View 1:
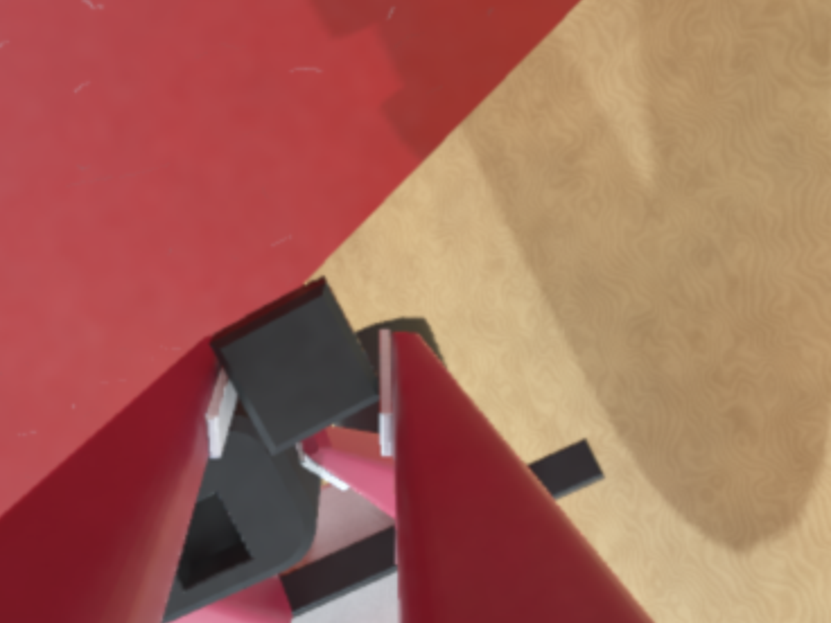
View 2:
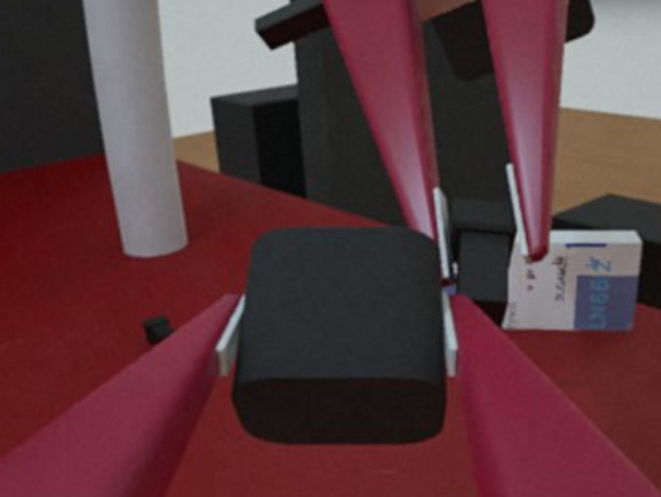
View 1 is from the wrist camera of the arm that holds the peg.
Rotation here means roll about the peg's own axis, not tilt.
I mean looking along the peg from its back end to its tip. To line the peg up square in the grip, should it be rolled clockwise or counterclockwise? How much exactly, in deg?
27° clockwise

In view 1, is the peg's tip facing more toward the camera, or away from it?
away
